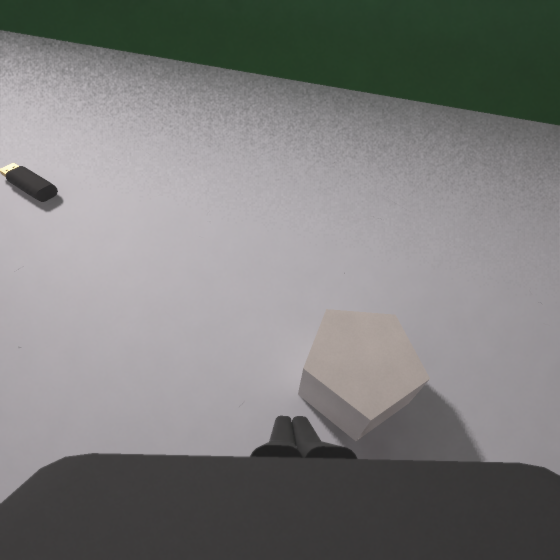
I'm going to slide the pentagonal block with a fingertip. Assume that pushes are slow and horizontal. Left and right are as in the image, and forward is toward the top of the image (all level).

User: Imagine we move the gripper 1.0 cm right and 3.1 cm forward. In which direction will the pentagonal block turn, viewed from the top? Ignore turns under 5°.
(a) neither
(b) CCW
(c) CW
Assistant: c
